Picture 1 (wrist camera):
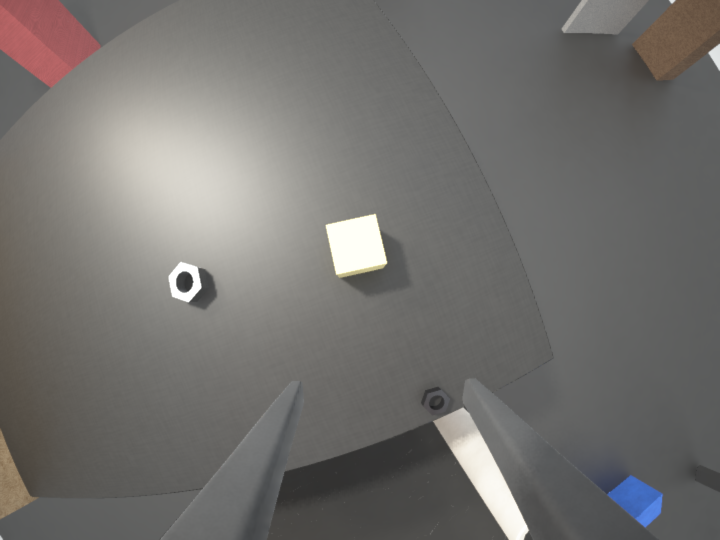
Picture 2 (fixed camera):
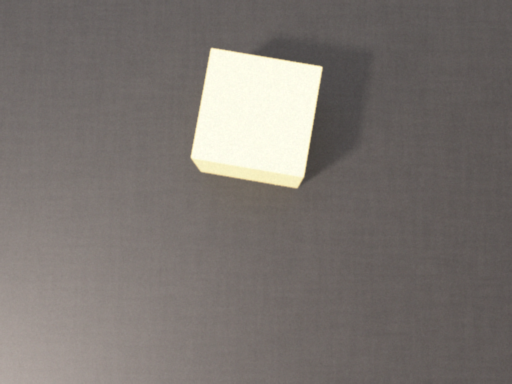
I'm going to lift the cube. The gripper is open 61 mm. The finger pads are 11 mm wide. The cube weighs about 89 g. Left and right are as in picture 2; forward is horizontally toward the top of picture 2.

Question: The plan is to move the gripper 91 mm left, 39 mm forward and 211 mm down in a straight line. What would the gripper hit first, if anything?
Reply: The cube
